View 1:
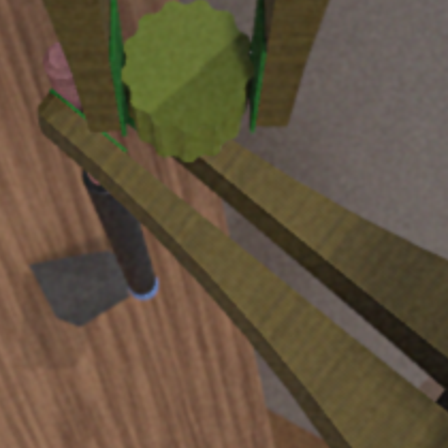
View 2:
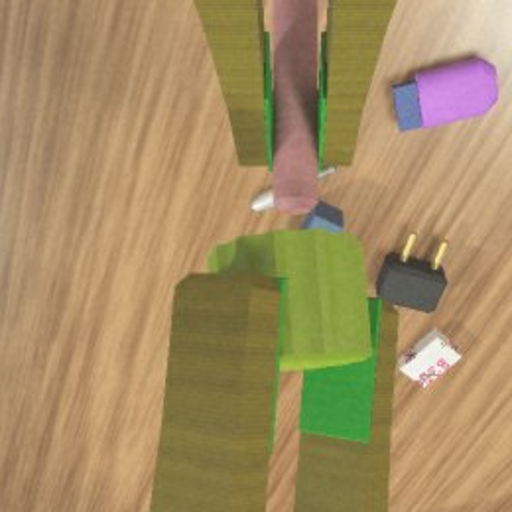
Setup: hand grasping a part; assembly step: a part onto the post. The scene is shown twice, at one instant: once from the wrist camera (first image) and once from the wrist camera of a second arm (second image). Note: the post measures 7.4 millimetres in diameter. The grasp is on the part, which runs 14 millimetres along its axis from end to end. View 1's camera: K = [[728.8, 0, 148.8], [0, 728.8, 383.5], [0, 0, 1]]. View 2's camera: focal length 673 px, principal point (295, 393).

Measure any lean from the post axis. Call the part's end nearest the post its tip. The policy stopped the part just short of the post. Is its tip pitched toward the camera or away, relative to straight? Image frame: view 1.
Its tip is pitched away from the camera.
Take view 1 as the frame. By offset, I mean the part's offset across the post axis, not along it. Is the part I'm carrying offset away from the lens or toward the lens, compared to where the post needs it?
It's offset toward the lens.
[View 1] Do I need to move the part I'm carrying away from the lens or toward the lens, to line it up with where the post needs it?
I need to move it away from the lens.
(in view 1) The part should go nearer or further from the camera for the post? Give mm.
Further, 21 mm.
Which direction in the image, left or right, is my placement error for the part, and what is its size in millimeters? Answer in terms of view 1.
Right, 19 mm
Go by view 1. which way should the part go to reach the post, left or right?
left
